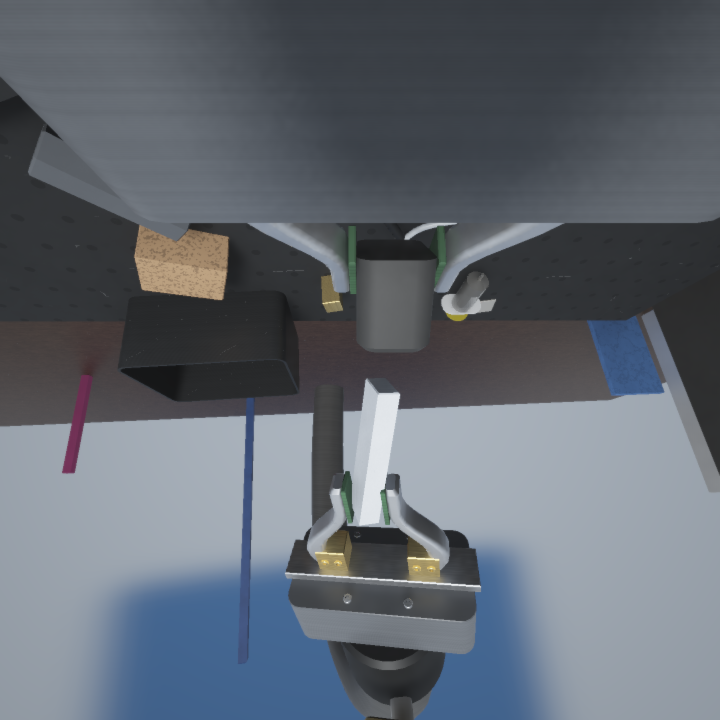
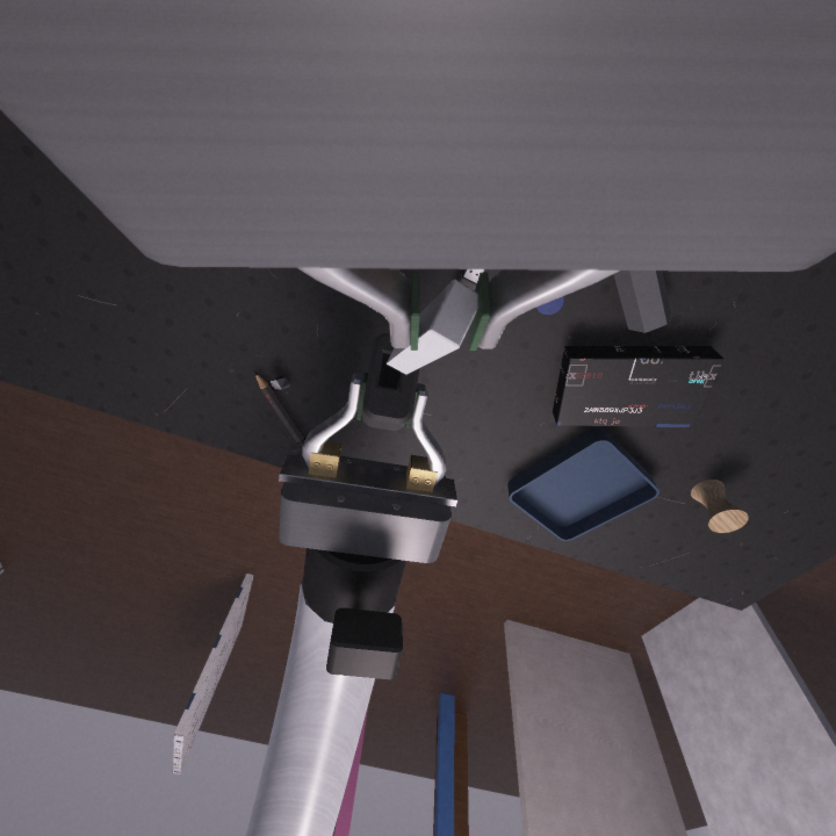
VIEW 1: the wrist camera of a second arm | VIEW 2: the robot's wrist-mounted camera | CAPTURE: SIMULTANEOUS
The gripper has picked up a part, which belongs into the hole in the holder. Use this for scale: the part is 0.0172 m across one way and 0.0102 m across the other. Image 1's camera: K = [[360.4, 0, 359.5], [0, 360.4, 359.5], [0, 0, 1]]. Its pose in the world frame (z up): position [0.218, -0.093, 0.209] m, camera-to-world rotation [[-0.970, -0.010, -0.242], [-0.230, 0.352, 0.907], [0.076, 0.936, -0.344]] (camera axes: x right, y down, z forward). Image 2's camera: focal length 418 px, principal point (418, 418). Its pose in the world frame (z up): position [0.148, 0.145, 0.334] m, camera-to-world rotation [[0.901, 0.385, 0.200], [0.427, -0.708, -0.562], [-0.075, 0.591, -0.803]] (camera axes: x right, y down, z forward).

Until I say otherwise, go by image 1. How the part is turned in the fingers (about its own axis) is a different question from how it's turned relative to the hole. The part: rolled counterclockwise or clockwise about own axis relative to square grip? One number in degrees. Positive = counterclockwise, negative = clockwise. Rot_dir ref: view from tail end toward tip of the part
-27
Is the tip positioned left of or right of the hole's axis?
Left
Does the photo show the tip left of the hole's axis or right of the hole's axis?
Left
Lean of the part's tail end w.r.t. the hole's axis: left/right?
Left
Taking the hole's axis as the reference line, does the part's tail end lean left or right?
Left
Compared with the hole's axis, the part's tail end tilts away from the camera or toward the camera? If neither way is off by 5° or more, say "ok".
Toward
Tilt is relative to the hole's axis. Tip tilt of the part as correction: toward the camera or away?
As correction, the tip should be tilted 7° toward the camera.
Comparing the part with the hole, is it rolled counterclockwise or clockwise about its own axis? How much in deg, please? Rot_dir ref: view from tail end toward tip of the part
Clockwise, 17°
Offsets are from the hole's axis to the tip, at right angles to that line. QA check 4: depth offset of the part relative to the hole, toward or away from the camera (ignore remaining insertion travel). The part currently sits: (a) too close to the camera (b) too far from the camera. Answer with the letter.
b
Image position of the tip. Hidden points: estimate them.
(382, 385)
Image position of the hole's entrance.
(392, 327)
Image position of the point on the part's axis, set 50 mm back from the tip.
(368, 477)
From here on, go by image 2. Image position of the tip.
(404, 352)
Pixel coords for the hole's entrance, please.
(391, 370)
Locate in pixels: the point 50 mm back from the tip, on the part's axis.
(435, 329)
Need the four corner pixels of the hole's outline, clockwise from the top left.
(383, 352), (404, 356), (398, 388), (378, 385)
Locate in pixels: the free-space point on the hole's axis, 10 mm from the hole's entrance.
(393, 365)
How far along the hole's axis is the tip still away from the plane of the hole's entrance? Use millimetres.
28.3 mm
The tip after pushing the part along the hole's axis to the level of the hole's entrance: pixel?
(398, 368)
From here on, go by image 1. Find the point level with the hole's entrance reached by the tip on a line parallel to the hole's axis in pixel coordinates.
(384, 326)
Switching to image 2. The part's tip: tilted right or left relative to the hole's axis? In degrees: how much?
Left, 8°
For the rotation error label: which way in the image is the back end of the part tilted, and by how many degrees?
Right, 8°
